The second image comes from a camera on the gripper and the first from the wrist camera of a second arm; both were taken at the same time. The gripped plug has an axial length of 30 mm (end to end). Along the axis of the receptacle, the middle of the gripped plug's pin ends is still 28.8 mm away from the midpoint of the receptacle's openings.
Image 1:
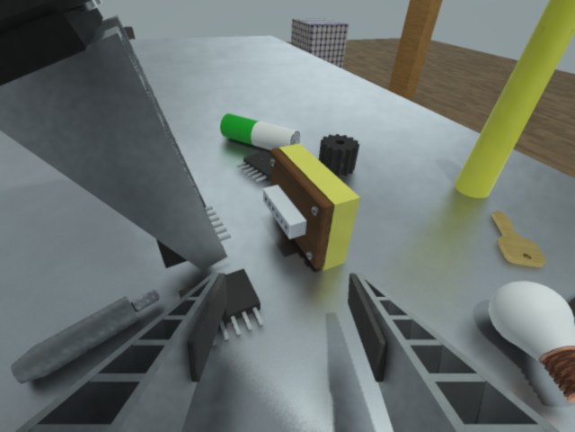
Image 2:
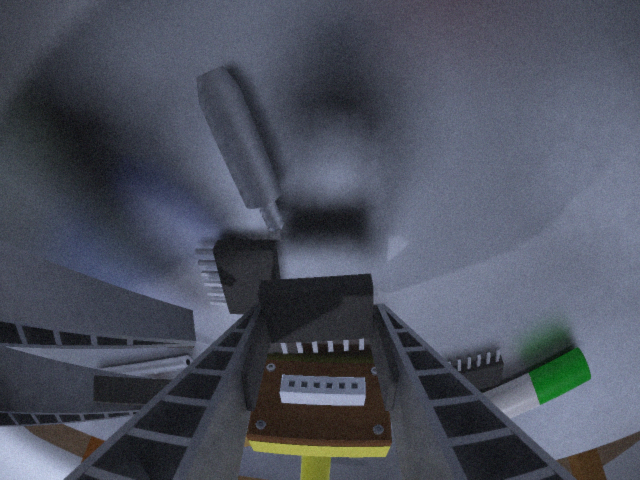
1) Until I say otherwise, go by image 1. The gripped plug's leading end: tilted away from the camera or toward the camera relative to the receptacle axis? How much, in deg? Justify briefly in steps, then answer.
If it were straight, the gripped plug would be seen about 82° from end-on
It's seen about 79° from end-on
Its tail end leans 82 - 79 = 3° toward the camera, so its leading end points away from the camera
So: Away, 3°
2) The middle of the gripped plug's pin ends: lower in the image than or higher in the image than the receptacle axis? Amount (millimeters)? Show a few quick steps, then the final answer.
Leading end at [220, 220], receptacle at [275, 212]
Gap along the axis ≈ 28.8 mm
Pushed straight in, it lands at [274, 206]
Its miss has a component of 5.9 px up in the image
Scale that way ≈ 1.91 px/mm
Offset = 5.9 / 1.91 = 3.1 mm
So: Higher, 3.1 mm
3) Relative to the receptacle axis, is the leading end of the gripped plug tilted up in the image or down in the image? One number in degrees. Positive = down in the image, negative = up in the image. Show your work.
Leading end at [220, 220]
20 mm back along its center line: [179, 234]
If it were straight, that would be at [178, 231]
The difference has a component of 2.3 px down in the image
At about 2.17 px/mm, that's 2.3 / 2.17 = 1.1 mm
Its tail end leans asin(1.1 / 20) = 3° that way, so its leading end points up in the image
So: -3
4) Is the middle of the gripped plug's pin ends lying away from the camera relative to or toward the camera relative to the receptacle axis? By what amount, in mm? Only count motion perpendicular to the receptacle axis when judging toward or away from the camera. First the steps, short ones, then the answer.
Image 1: leading end at [220, 220], receptacle at [275, 212]
Image 2: leading end at [323, 350], receptacle at [322, 385]
Let g be the gap along the axis, d the offset away from image 1's camera, and s the offset downward in image 1
s ≈ -3.1 mm
In image 1 it looks 26.6 mm out along the axis: 0.95 g + 0.32 d = 26.6
In image 2 it looks 0.3 mm across the axis (right is positive): 0.8 d - 0.61 s = 0.3
Solving: g = 28.7 mm, d = -2.0 mm
So: Toward, 2.0 mm
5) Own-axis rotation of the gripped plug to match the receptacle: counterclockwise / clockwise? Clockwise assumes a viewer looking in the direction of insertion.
Clockwise
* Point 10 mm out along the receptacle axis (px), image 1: [257, 217]
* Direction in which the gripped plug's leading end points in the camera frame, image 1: [0.87, -0.30, 0.40]
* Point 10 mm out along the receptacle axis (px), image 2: [322, 371]
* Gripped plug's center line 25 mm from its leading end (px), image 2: [316, 296]
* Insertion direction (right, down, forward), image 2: [0.02, 0.83, 0.56]
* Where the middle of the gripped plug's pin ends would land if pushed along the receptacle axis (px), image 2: [323, 392]
